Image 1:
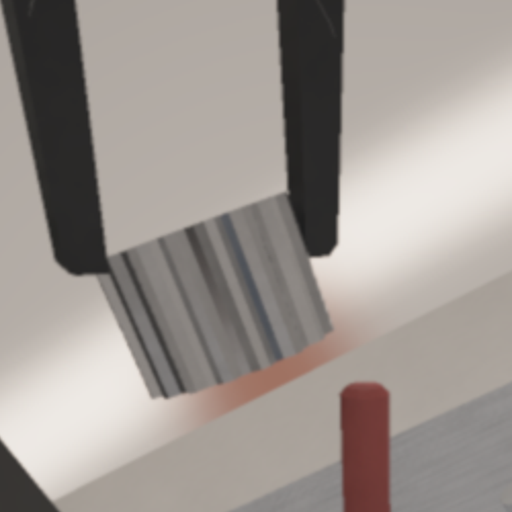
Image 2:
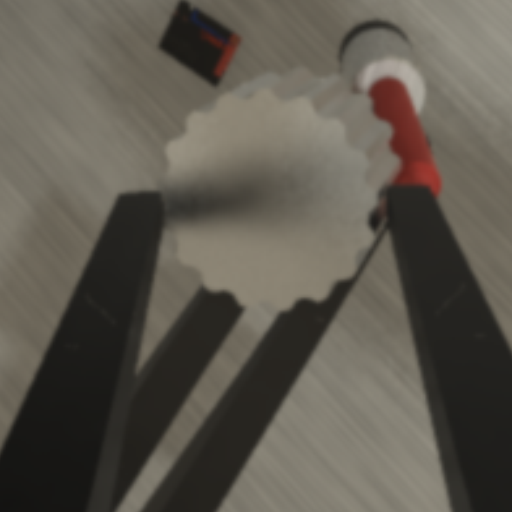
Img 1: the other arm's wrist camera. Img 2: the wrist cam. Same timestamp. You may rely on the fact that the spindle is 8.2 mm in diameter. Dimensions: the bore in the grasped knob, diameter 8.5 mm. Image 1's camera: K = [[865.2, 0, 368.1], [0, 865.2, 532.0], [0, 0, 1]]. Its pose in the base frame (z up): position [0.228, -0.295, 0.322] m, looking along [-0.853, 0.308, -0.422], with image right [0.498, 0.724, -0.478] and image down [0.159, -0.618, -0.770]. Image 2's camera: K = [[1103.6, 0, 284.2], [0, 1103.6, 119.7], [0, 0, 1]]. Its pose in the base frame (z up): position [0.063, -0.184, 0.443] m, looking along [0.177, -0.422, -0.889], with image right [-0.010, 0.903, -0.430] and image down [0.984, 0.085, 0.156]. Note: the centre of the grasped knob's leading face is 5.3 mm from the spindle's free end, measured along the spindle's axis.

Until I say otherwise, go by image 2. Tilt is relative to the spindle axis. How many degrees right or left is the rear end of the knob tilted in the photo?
13° left.

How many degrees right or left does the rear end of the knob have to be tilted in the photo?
13° right.

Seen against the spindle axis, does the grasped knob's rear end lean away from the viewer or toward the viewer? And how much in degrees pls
toward, 13°

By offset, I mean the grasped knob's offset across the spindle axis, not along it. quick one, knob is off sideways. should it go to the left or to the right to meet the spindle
to the right

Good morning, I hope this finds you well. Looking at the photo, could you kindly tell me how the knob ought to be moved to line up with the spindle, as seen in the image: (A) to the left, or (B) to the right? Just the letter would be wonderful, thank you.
B

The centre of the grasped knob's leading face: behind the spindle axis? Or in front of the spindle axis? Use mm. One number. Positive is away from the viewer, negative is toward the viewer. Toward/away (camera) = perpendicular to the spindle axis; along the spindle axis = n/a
-10
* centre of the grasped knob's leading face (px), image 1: (242, 360)
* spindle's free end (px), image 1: (364, 385)
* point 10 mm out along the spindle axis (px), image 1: (363, 322)
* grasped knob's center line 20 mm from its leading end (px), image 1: (191, 231)
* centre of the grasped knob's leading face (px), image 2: (301, 167)
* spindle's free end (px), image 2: (416, 188)
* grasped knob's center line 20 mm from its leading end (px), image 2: (266, 200)
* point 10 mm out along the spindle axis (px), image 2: (424, 216)
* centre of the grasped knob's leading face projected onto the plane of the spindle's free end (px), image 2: (300, 153)
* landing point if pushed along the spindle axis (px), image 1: (244, 394)

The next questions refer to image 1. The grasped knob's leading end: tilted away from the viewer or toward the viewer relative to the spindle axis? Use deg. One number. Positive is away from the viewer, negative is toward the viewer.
-2

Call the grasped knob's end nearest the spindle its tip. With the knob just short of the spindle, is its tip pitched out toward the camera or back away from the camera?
Out toward the camera
